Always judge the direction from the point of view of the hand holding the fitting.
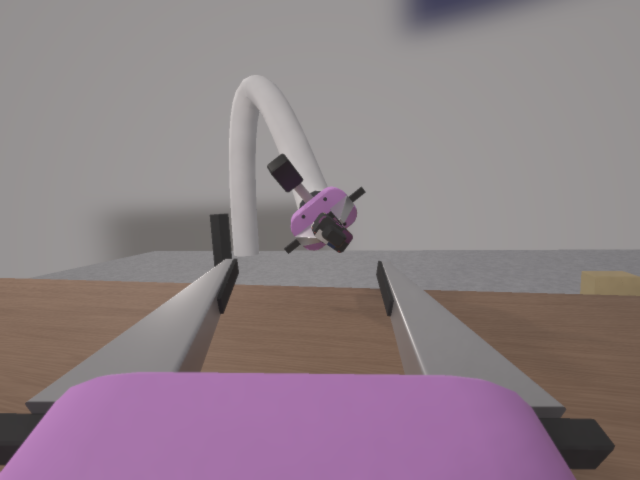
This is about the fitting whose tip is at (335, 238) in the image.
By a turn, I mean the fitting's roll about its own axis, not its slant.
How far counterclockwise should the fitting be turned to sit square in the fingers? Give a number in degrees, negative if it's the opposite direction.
15.5

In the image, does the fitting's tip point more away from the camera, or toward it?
toward
